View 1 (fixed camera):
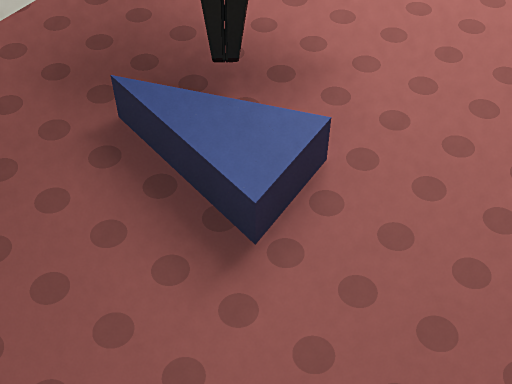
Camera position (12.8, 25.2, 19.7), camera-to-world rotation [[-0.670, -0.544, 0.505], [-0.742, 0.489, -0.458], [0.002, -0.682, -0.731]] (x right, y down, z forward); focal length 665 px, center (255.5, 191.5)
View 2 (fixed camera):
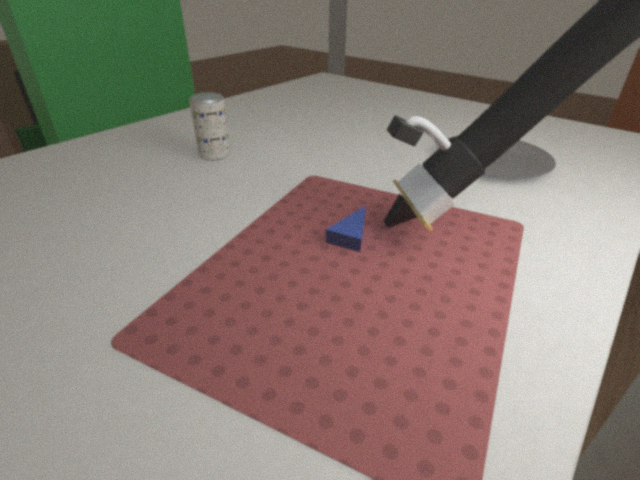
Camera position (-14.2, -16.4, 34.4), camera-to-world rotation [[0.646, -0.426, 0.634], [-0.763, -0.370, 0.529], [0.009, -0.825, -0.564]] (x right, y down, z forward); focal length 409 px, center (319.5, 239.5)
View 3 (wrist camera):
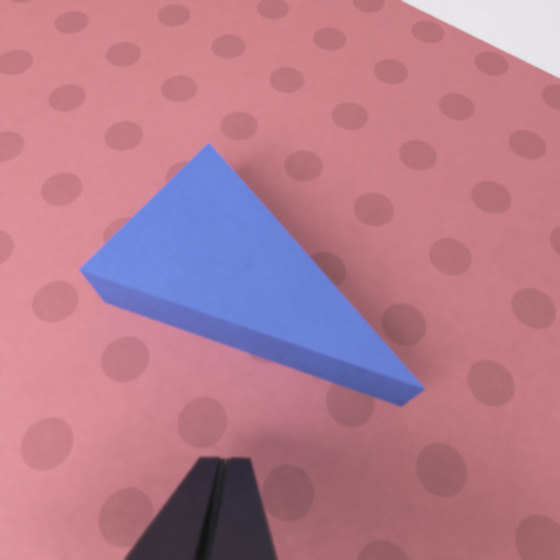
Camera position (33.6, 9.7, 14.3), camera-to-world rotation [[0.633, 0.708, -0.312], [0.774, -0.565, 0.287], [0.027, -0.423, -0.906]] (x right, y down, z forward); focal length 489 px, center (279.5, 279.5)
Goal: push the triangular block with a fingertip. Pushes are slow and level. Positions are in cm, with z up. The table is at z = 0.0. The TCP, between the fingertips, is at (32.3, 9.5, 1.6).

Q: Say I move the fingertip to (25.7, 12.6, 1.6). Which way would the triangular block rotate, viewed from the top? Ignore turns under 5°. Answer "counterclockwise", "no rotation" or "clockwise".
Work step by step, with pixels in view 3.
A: The push goes from (225, 468) to (180, 219).
In view 3, it goes mostly up.
The center of mass is at (233, 275). Projected to the push's height, it's at (232, 269).
The push's line passes left of the center of mass.
Pushing up, left of the center of mass, turns it clockwise.
Answer: clockwise

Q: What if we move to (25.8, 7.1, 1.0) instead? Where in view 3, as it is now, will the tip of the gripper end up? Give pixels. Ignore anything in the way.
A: (22, 337)

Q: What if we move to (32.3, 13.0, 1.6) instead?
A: (334, 377)
